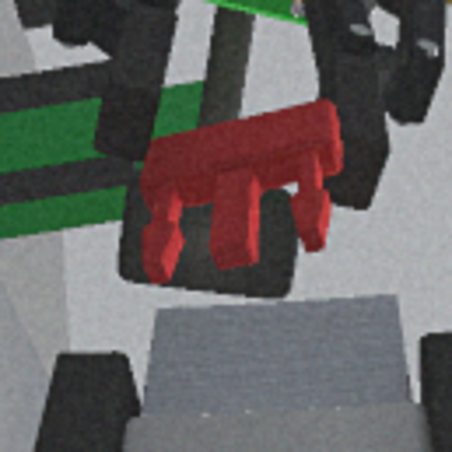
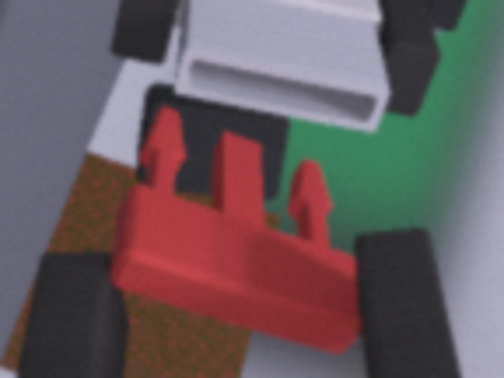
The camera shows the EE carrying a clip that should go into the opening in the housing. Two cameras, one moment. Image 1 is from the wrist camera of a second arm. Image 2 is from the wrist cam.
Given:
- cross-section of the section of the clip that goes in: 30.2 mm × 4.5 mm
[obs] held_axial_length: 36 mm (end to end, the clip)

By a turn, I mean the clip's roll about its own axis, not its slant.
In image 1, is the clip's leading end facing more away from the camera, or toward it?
toward
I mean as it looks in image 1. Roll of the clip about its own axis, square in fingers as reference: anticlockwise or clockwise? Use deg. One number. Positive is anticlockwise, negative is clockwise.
30
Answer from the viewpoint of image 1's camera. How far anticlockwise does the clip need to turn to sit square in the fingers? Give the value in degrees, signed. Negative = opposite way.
-30
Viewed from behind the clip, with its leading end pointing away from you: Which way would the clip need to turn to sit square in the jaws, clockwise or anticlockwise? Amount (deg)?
anticlockwise, 30°
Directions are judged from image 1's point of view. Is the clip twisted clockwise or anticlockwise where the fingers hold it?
anticlockwise
